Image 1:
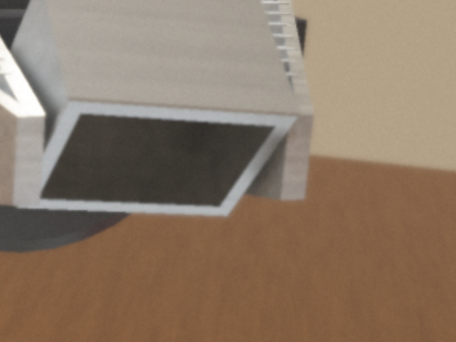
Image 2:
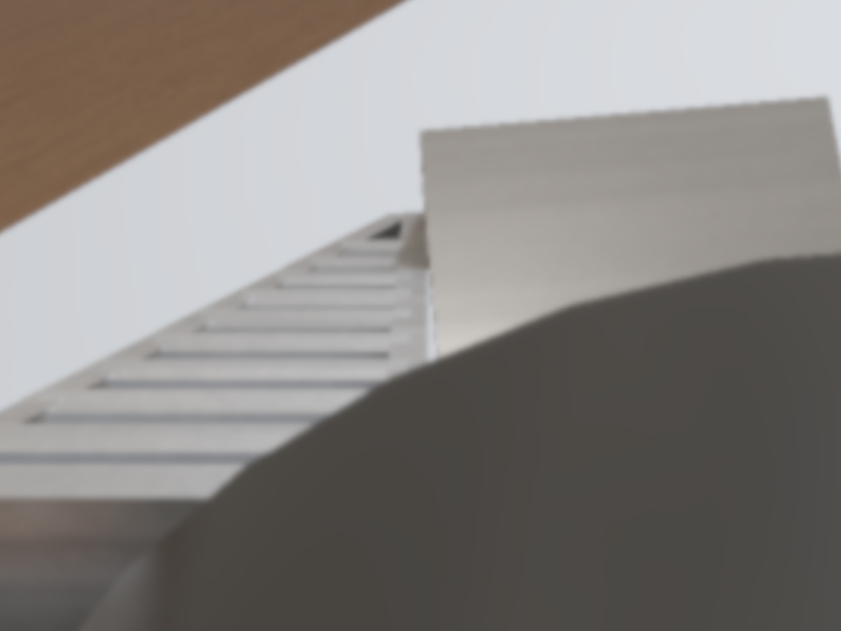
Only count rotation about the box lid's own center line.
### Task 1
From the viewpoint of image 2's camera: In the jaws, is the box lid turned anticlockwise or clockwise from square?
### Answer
anticlockwise
